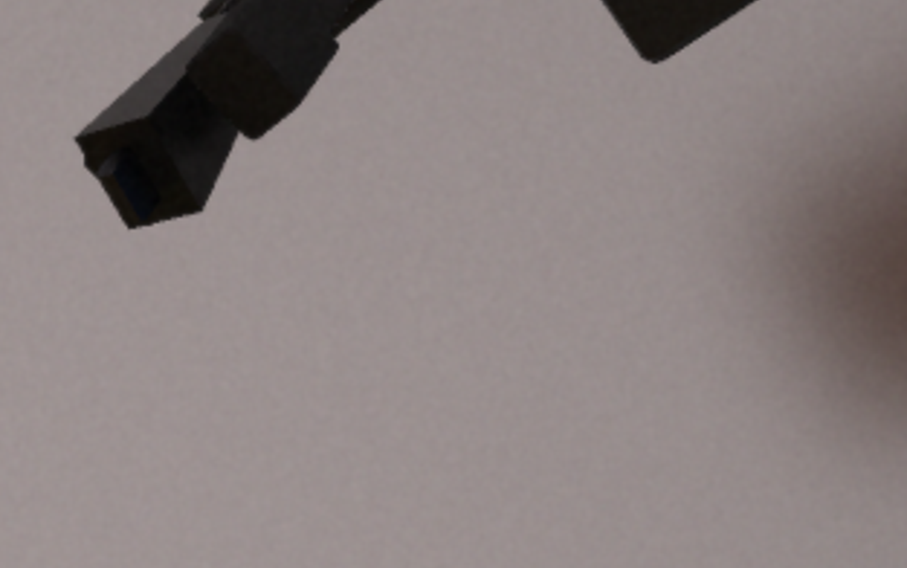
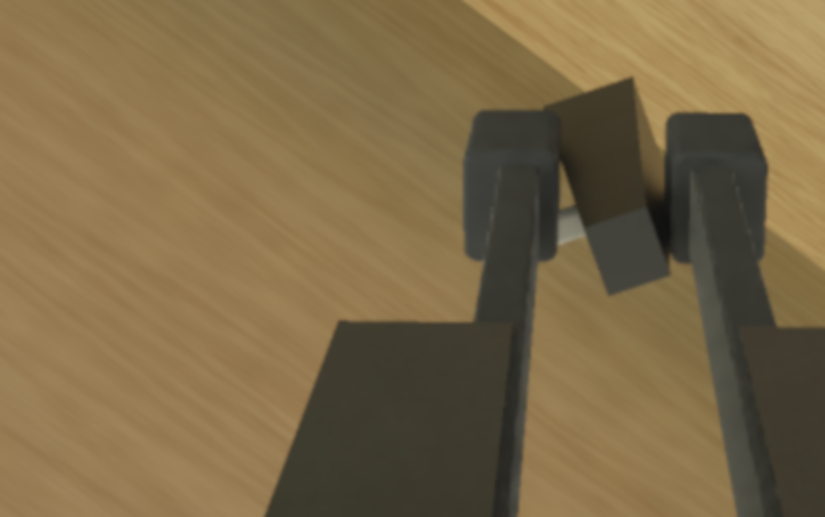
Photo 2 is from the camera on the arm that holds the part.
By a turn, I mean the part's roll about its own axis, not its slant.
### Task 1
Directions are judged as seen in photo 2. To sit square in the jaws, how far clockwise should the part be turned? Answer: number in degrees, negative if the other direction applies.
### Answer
19
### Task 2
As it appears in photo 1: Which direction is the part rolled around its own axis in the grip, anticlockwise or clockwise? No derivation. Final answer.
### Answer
Clockwise
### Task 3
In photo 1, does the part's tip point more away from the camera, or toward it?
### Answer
Toward
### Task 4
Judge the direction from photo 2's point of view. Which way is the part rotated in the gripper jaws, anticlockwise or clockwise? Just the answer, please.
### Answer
Anticlockwise
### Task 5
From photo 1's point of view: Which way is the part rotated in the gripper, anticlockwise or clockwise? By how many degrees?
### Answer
Clockwise, 19 degrees
